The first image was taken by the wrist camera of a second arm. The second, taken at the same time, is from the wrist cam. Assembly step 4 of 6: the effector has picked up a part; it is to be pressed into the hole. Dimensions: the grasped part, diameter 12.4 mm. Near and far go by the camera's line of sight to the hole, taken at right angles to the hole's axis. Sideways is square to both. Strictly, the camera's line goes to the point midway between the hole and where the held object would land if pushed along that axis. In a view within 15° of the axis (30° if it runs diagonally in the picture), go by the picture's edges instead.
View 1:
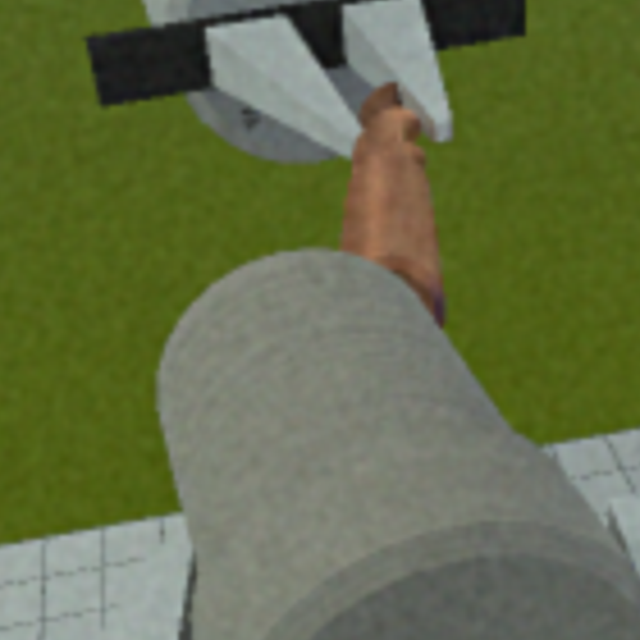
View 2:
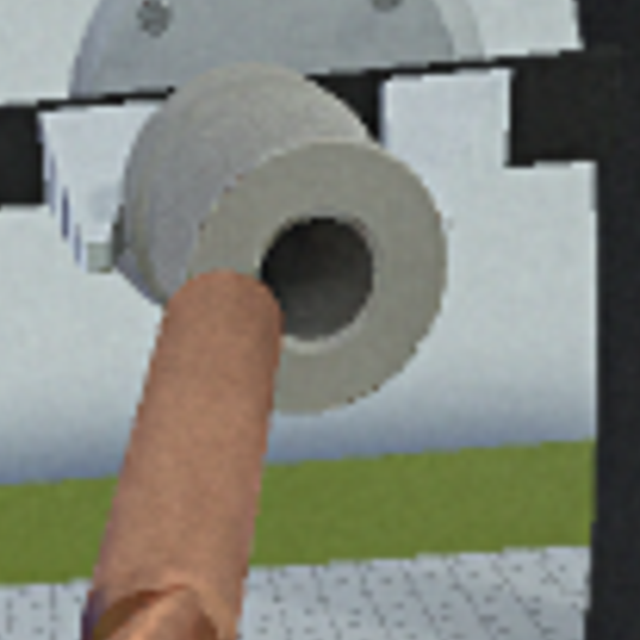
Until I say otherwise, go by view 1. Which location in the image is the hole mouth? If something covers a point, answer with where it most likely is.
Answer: (301, 382)
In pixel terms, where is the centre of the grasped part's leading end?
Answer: (389, 314)
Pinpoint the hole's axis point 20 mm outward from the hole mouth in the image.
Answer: (263, 297)
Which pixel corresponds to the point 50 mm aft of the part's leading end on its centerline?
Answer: (389, 203)
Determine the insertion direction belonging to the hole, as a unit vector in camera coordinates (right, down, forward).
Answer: [0.27, 0.50, -0.83]
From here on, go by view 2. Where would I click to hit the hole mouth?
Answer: (317, 282)
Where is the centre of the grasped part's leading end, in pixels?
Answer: (222, 325)
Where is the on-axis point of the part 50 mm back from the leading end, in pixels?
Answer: (166, 595)
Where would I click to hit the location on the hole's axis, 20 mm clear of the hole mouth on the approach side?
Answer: (361, 331)
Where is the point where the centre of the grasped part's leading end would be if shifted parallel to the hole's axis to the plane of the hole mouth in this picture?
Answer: (205, 299)
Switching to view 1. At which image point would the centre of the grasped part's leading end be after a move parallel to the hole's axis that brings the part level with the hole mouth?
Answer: (418, 359)
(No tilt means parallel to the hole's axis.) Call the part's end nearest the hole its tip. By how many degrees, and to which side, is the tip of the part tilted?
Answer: 11° to the left
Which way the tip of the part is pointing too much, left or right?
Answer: It points too much to the left.
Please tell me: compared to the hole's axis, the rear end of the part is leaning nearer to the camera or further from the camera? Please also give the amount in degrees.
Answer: further, 14°
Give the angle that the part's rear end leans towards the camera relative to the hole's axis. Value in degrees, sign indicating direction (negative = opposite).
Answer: -14
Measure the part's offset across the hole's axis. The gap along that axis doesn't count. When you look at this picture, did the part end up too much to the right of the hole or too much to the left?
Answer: right
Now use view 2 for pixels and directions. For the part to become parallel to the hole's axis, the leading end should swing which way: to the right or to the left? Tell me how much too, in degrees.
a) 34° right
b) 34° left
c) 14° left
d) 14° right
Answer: c
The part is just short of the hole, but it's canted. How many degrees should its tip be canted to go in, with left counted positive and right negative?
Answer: +14°
